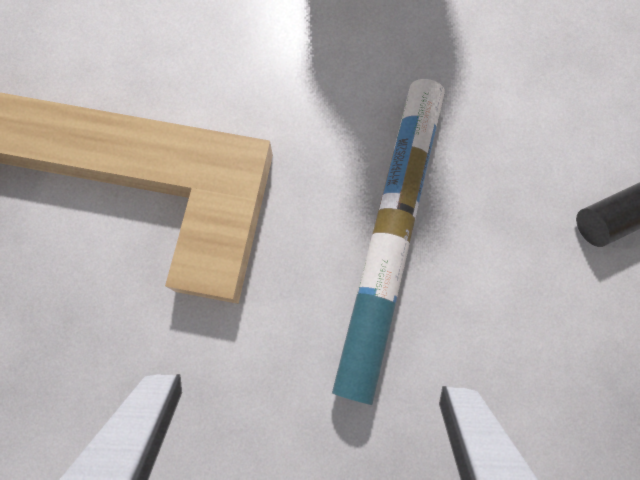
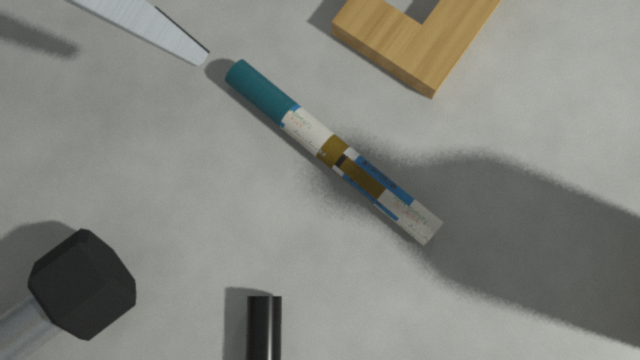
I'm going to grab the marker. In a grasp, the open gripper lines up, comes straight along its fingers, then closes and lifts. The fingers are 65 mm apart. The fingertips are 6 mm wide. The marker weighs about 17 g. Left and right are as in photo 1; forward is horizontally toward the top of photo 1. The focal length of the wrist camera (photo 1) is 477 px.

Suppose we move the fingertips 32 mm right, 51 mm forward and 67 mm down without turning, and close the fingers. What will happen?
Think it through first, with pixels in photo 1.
Open fingertips: [311, 249] and [467, 256]
Their height above the table: 9 mm
Way in: clear.
The fingers overlap it by 12 mm from their tips.
Width at the pads: 16 mm
Once gripped, the pads press on it about 15° from head-on.
Weight: about 17 g
Center of mass: [392, 231]
The pads can hold that.
Answer: It's held firmly, and lifts cleanly.

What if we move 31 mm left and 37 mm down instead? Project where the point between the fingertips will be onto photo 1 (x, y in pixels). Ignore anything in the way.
[214, 384]

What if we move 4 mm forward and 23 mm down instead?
[311, 372]

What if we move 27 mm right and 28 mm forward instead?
[414, 281]
